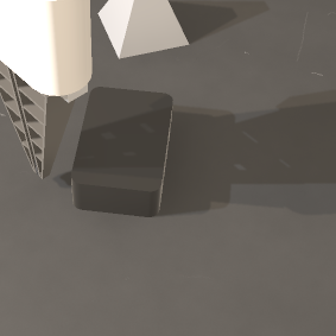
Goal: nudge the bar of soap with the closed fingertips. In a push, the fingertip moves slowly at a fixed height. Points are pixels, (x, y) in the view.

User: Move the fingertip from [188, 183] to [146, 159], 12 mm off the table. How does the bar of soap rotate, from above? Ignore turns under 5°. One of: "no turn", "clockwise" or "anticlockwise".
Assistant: no turn
